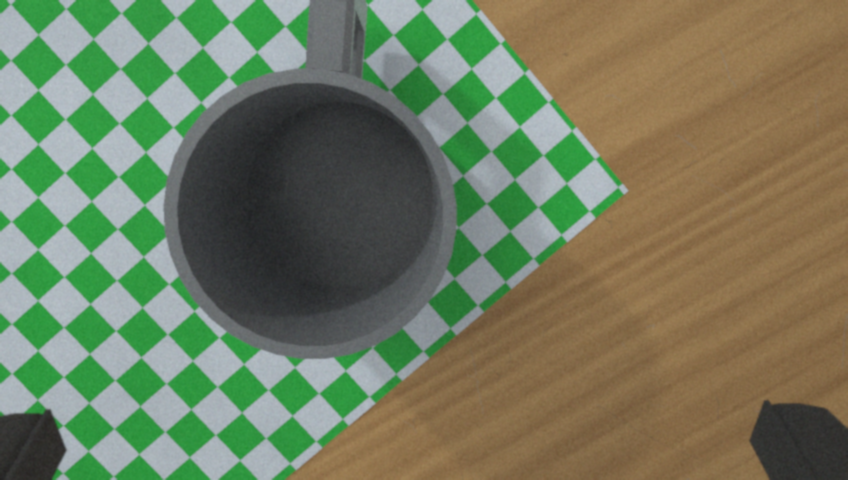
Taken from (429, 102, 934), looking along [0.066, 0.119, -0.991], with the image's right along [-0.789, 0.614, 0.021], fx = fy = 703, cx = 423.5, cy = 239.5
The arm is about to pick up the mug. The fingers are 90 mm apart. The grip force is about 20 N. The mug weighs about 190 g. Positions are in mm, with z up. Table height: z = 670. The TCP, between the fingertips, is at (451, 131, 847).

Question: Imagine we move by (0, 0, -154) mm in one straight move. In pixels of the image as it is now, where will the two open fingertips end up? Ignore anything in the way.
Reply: (279, 250) and (539, 248)

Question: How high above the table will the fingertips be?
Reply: 23 mm

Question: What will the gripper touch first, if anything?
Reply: The mug

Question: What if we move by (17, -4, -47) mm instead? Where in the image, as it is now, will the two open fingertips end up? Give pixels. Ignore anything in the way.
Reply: (101, 367) and (559, 362)

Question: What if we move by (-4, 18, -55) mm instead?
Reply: (262, 378) and (692, 373)

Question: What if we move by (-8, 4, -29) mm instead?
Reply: (196, 353) and (726, 347)
